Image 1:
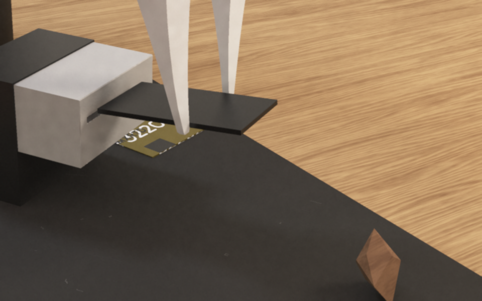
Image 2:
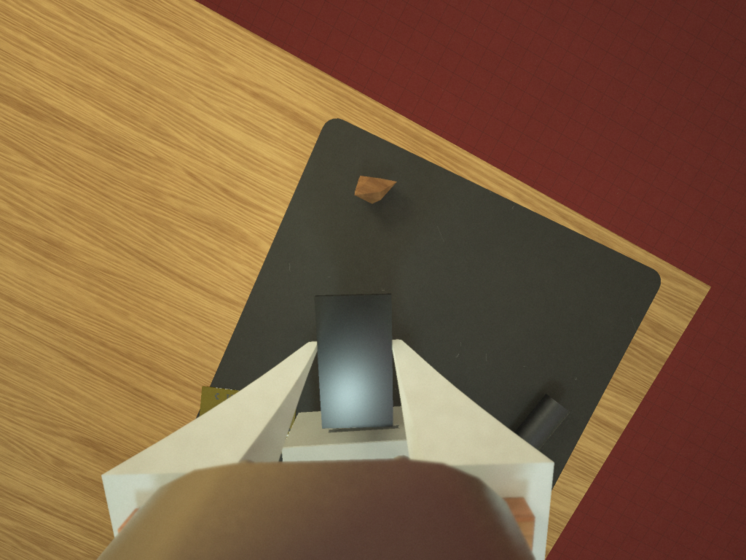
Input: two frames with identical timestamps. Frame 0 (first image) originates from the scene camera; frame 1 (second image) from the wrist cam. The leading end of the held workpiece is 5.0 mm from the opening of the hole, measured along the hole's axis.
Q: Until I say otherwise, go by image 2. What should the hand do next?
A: Tilt the held workpiece's tail end 6° to the far side, pivoting on its leading end. Shift the held workpiece 4 mm right and 5 mm to the far side. Then slide it straight in.
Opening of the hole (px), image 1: (109, 105)
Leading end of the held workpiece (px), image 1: (120, 96)
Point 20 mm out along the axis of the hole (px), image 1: (139, 112)
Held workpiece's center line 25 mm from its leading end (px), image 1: (157, 102)
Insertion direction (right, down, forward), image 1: [-0.91, -0.22, 0.34]
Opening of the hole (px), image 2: (363, 428)
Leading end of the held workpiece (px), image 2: (357, 426)
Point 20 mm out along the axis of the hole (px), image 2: (362, 400)
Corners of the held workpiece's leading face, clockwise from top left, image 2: (322, 425), (392, 423), (393, 426), (321, 428)
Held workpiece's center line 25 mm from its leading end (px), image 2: (356, 391)
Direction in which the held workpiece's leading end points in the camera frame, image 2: [0.02, 0.99, 0.17]
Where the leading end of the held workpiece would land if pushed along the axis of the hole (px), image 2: (358, 433)
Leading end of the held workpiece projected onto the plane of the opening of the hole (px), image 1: (112, 95)
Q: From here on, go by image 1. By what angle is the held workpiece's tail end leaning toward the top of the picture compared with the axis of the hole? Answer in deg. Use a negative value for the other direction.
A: 4
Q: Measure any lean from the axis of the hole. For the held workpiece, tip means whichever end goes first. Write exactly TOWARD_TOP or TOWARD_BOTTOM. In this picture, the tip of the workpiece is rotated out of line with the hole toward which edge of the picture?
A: TOWARD_BOTTOM
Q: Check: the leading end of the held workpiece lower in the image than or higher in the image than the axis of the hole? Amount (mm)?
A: Higher, 6 mm
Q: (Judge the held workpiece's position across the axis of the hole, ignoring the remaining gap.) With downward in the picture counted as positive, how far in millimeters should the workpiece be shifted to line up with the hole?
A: +6 mm
